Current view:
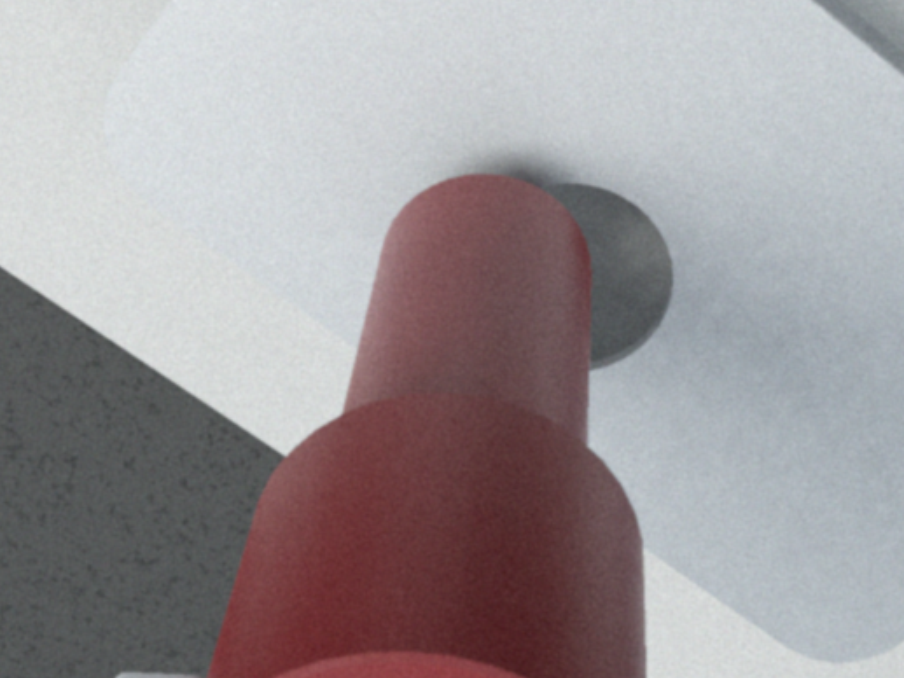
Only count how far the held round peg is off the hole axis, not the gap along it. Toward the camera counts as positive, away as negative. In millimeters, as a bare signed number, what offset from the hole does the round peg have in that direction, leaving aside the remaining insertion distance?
5
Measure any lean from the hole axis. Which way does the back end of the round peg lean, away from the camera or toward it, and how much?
Away from the camera, 3 degrees.
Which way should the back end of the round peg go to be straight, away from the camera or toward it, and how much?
Toward the camera, 3 degrees.
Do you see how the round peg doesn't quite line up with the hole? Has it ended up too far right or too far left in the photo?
It's ended up too far left.
